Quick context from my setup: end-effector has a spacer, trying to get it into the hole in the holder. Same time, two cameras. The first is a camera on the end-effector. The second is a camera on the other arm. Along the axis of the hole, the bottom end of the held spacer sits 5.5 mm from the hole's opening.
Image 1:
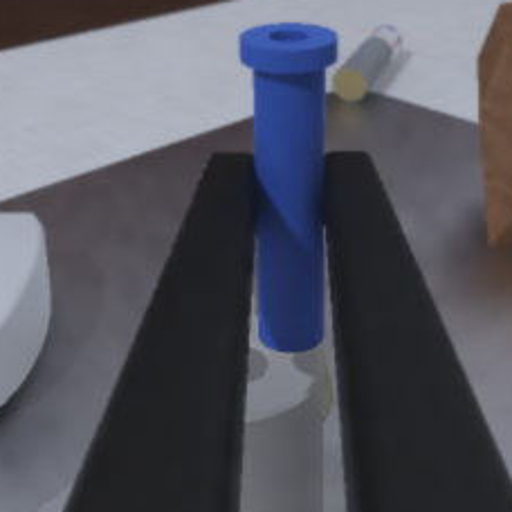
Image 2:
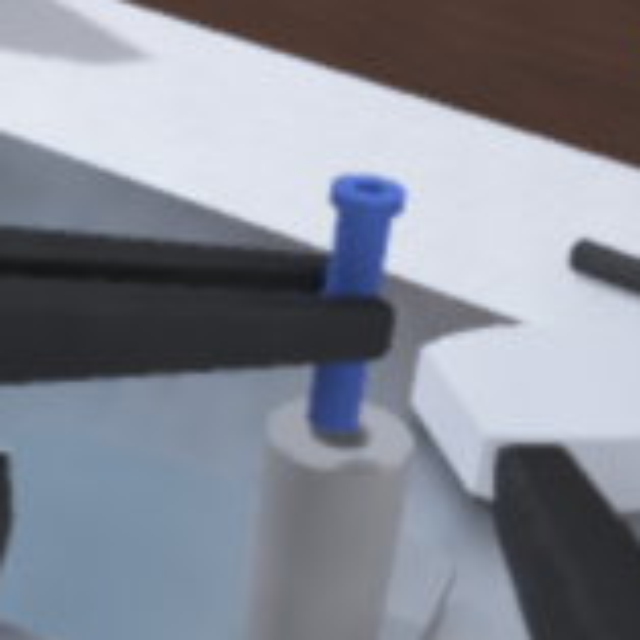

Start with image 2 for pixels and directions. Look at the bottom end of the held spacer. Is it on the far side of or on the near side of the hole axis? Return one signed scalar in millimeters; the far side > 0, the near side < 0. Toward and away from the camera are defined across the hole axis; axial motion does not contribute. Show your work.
Image 2: leading end at x=332, y=420, hole at x=341, y=432
Image 1: leading end at x=291, y=334, hole at x=230, y=361
Let g be the gap along the axis, d the offset away from image 2's camera, and s the offset to the right in image 2
s ≈ -1.3 mm
In image 2 it looks 1.3 mm out along the axis: 0.87 g + 0.49 d = 1.3
In image 1 it looks 6.0 mm across the axis (right is positive): -0.92 d + 0.4 s = 6.0
Solving: g = 5.5 mm, d = -7.1 mm
So: -7.1
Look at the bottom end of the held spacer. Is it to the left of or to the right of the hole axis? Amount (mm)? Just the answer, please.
1.3 mm left
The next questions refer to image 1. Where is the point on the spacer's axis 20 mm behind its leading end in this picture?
x=289, y=144
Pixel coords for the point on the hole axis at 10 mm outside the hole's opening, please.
x=227, y=275
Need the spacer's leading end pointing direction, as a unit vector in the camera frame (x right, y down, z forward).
[0.01, 0.93, 0.36]
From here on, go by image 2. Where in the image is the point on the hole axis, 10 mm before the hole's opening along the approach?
x=352, y=362
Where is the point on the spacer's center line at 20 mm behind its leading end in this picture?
x=355, y=270
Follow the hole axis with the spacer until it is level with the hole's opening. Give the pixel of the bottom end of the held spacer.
x=326, y=458
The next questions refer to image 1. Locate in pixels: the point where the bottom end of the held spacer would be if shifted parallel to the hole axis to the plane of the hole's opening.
x=291, y=382
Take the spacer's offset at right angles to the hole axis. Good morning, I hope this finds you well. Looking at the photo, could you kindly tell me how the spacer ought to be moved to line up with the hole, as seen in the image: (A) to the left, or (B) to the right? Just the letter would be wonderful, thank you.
A
